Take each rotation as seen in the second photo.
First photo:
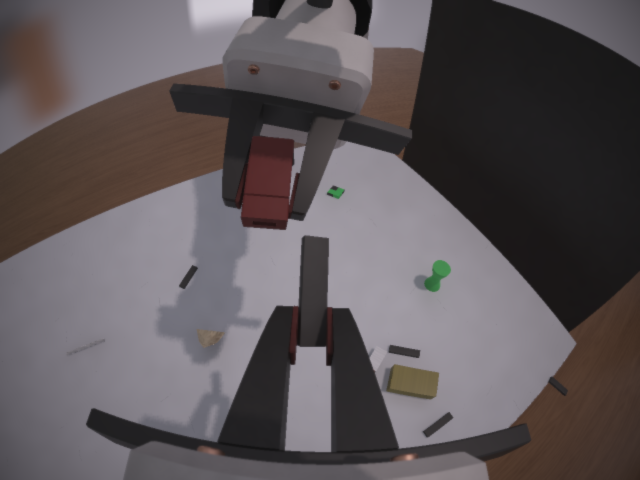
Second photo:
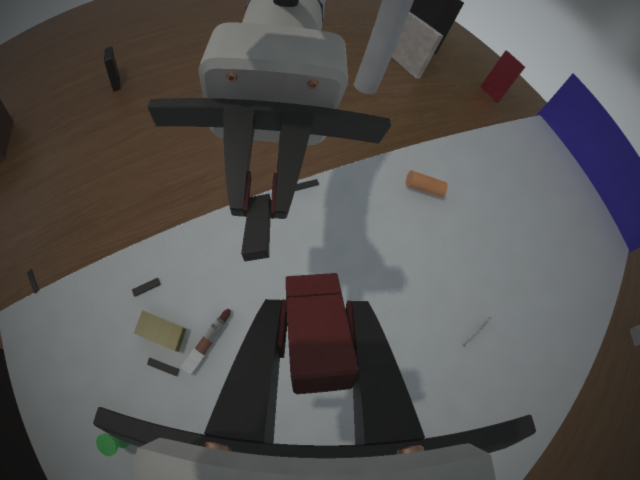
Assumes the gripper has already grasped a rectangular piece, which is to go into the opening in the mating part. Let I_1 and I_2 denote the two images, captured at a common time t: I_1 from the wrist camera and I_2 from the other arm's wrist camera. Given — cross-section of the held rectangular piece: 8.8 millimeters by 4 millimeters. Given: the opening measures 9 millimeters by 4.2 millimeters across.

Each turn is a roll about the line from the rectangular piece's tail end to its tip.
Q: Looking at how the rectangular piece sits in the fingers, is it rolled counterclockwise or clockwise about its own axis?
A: counterclockwise

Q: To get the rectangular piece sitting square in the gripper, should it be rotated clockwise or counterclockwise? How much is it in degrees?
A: clockwise, 16 deg
